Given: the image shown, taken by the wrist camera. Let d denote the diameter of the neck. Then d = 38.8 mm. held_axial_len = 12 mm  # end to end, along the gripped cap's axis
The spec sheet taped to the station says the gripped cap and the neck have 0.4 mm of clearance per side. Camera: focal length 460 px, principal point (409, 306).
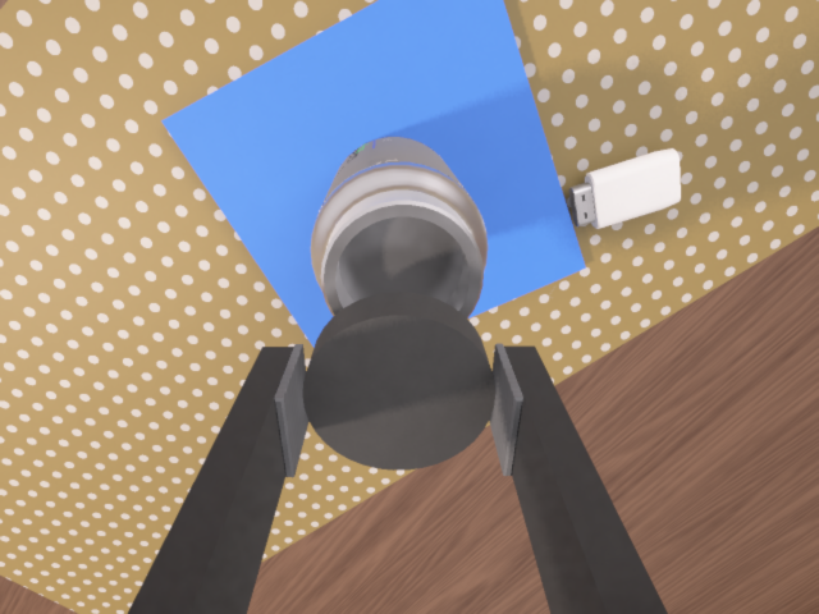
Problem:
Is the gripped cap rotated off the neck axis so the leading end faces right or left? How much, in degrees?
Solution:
right, 2 degrees
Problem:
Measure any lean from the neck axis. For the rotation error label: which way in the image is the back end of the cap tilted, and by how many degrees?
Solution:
Left, 2°
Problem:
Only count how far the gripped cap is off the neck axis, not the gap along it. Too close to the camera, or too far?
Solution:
Too far.
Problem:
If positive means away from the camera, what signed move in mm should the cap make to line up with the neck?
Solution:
-23.2 mm
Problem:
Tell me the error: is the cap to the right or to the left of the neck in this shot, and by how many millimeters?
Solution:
To the left, 2.7 millimeters
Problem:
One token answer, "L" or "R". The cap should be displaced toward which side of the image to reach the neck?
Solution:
R
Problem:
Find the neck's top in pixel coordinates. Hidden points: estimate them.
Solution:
(403, 282)
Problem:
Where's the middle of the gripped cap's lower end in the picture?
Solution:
(399, 370)
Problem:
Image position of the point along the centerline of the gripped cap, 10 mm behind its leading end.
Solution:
(399, 394)
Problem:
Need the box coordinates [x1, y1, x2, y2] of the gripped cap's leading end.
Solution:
[312, 291, 486, 436]
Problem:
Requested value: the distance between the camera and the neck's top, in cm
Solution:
10.9 cm
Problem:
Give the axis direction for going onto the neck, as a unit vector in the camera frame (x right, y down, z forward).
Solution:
[-0.06, -0.45, 0.89]
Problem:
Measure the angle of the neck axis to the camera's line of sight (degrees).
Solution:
24 degrees
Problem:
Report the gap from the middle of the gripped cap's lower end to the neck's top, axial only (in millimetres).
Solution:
2.4 mm
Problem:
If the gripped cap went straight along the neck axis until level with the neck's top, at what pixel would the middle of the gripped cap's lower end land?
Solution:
(399, 365)
